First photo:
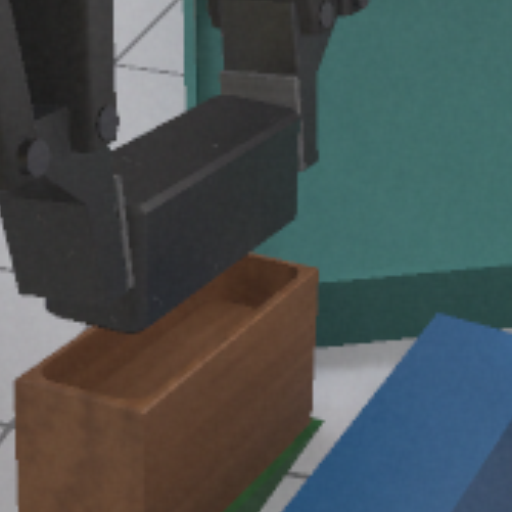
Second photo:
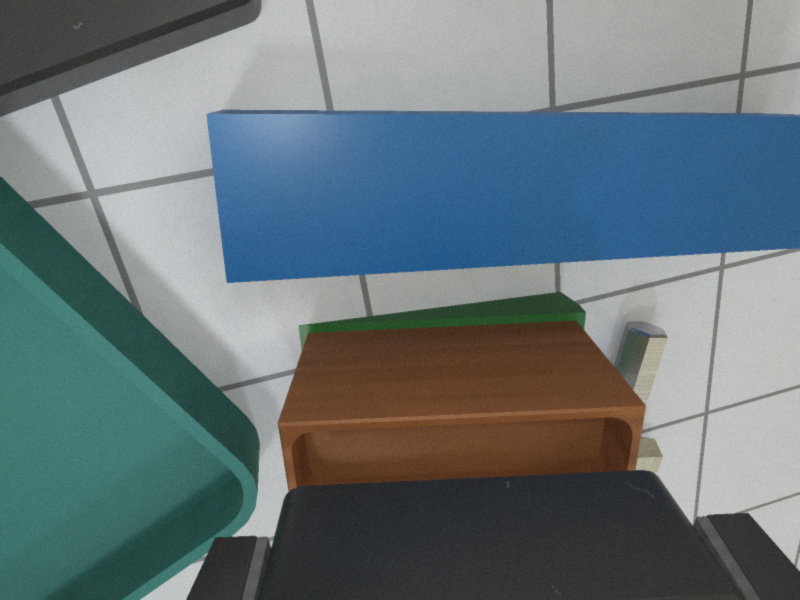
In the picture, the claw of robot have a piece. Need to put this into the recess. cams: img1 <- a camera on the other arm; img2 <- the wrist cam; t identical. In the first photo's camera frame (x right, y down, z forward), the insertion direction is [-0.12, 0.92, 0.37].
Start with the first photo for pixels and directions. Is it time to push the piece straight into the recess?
Yes. It's lined up and straight, so guide it straight in.
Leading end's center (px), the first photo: [181, 262]
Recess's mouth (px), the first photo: [180, 317]
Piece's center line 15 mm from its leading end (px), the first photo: [181, 175]
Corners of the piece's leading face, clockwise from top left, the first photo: [46, 314], [218, 201], [295, 218], [136, 336]
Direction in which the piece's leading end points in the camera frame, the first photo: [-0.12, 0.92, 0.37]
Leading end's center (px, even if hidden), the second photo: [471, 519]
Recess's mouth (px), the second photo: [462, 472]
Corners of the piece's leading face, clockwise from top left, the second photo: [289, 487], [653, 470], [638, 549], [302, 565]
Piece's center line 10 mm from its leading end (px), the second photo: [483, 583]
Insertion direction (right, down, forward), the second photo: [-0.02, -0.38, 0.93]
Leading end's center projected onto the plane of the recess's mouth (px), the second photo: [461, 472]
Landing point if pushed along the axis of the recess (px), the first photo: [180, 317]
